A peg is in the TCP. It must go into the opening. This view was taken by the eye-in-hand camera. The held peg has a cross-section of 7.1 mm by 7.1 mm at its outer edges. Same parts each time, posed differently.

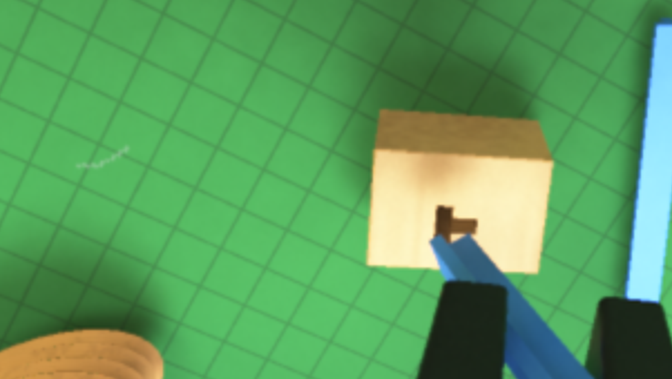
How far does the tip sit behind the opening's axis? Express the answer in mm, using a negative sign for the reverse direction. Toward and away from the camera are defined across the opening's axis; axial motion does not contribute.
-2
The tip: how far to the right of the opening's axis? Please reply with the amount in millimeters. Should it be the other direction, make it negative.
-1
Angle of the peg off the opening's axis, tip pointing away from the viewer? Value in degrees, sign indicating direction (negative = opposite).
1.7

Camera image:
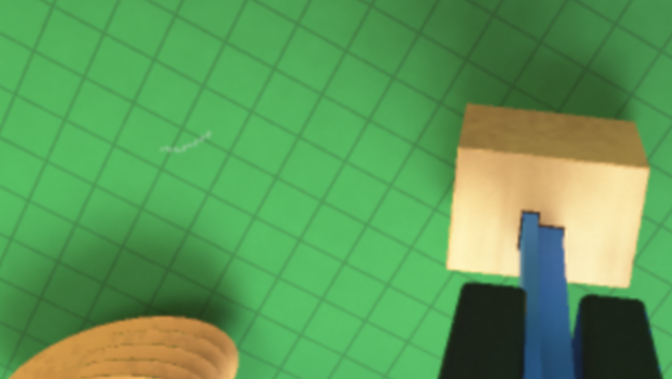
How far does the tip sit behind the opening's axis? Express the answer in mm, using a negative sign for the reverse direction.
0
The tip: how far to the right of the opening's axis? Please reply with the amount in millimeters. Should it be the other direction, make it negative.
0
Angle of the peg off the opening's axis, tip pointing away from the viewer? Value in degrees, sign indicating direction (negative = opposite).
0.0

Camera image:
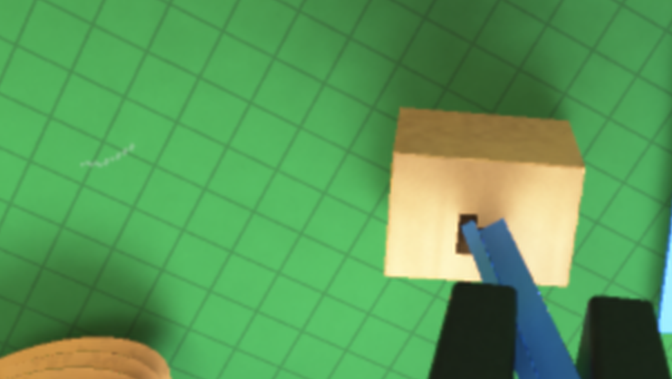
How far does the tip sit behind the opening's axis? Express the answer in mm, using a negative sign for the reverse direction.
-1
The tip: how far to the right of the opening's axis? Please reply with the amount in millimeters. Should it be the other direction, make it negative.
1
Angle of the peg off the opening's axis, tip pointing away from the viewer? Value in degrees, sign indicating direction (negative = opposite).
-1.1

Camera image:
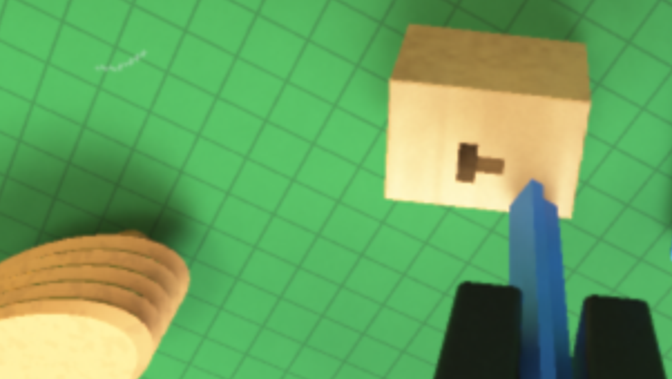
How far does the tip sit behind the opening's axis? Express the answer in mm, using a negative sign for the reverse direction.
6
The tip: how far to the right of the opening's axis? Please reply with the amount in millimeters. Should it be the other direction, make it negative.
10
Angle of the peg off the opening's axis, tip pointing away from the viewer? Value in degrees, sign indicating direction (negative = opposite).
-1.8

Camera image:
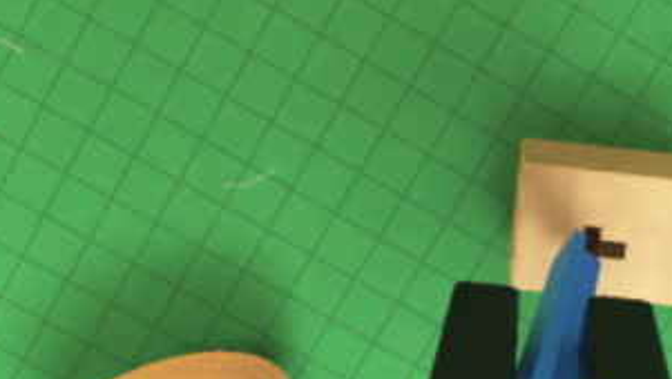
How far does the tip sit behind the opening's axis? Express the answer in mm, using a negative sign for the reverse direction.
-2
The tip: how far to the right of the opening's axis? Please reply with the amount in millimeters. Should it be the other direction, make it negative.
-4
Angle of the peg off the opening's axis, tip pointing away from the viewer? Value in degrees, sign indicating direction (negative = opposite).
-0.5

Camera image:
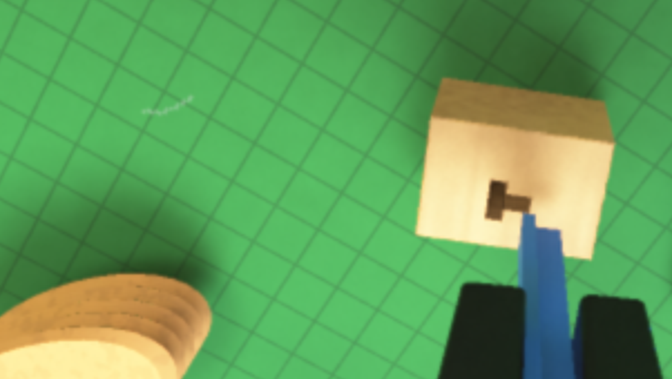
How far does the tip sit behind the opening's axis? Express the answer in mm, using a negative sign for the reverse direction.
3
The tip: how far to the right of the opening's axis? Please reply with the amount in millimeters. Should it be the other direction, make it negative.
6
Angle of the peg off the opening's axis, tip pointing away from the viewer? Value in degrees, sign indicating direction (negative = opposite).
0.0

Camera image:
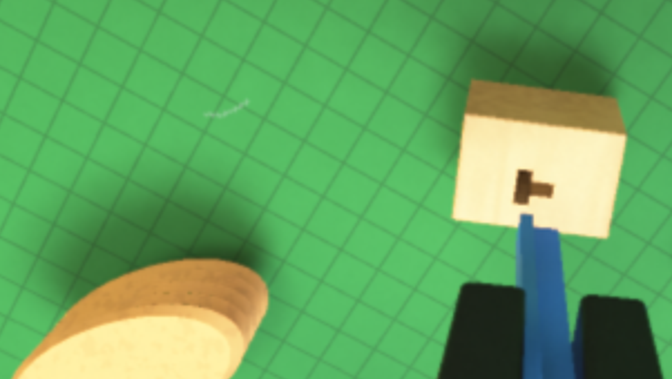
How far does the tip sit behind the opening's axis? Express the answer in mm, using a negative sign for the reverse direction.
-4
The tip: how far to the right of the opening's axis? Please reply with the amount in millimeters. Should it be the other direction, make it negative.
0
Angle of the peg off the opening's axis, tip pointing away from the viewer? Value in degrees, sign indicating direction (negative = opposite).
-0.1
